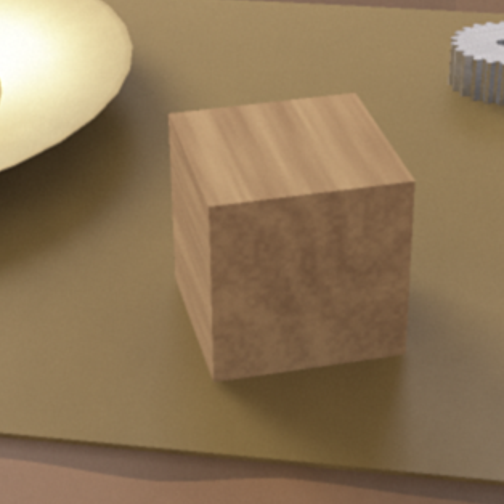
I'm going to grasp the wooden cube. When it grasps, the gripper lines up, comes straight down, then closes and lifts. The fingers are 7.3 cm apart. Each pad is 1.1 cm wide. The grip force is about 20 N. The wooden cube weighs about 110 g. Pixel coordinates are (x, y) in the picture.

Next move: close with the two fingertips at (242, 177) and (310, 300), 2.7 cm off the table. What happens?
It's held firmly, and lifts cleanly.
